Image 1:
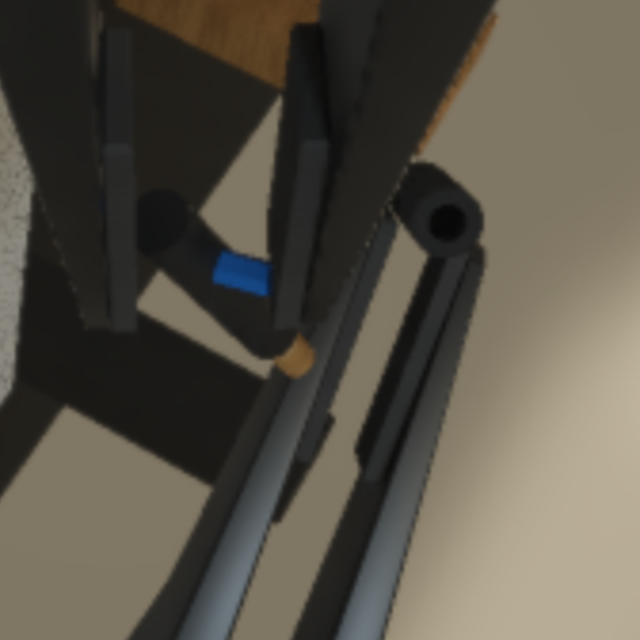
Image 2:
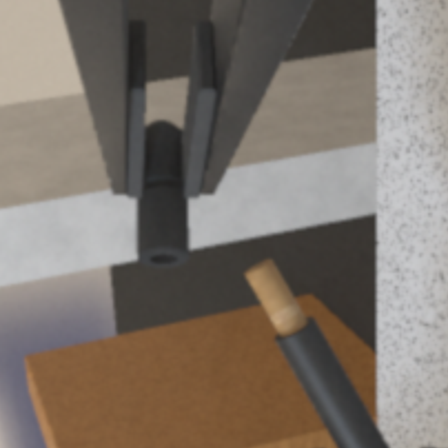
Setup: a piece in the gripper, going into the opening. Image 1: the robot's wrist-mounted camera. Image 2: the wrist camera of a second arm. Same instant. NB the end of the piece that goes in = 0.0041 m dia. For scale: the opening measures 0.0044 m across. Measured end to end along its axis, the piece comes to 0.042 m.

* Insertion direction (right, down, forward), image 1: [0.04, -0.21, 0.98]

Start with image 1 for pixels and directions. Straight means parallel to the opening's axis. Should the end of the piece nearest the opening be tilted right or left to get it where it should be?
left

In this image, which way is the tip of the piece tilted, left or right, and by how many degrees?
Right, 21 degrees
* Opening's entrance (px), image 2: [163, 259]

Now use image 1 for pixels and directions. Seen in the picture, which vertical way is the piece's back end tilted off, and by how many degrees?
Up, 31°

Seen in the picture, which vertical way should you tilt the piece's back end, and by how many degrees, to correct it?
Down, 31°
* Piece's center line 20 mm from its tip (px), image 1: [238, 300]
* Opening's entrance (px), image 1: [447, 223]
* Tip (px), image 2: [258, 266]
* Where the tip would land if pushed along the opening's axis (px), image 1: [292, 342]
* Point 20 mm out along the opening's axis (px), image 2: [165, 385]
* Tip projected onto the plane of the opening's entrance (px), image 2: [254, 212]
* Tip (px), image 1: [297, 359]

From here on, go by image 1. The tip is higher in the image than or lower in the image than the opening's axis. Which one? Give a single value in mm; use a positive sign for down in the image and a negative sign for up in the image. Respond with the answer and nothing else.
14.3

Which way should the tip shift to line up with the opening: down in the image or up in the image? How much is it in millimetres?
14.3 mm up
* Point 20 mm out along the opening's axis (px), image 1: [478, 256]
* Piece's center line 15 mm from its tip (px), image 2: [313, 361]

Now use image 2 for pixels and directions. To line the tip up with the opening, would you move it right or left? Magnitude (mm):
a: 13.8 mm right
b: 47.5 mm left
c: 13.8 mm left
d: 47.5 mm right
c

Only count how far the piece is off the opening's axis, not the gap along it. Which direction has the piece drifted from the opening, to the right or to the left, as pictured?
It has drifted to the right.

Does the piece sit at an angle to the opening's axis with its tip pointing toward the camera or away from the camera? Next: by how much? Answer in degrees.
28 degrees toward

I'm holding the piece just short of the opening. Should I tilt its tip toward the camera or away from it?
Away from the camera.
